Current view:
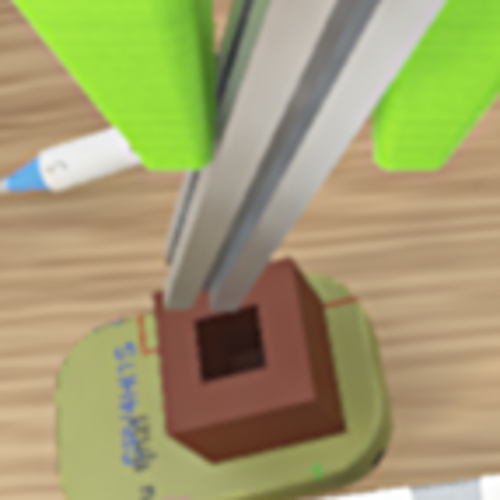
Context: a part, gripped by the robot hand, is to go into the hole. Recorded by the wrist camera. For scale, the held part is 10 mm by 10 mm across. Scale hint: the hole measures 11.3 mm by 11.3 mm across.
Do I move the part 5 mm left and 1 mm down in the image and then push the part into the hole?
No. Swing the part's back end 26° left and 9° up in the image, pivoting on its leading end. Turn it 10° counterclockwise, as seen from its back end. Then make that move, and push it straight in.
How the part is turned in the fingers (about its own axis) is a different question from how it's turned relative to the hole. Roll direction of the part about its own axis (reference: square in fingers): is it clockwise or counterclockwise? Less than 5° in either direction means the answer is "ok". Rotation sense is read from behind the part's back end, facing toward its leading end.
ok
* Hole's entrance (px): (229, 343)
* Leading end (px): (200, 275)
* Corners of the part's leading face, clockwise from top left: (166, 239), (236, 242), (235, 311), (163, 309)
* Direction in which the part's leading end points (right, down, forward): [-0.18, 0.32, 0.93]
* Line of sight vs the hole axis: 27°
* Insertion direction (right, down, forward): [0.27, 0.46, 0.85]
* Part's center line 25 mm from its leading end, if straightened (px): (129, 200)
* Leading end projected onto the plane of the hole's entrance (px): (259, 337)
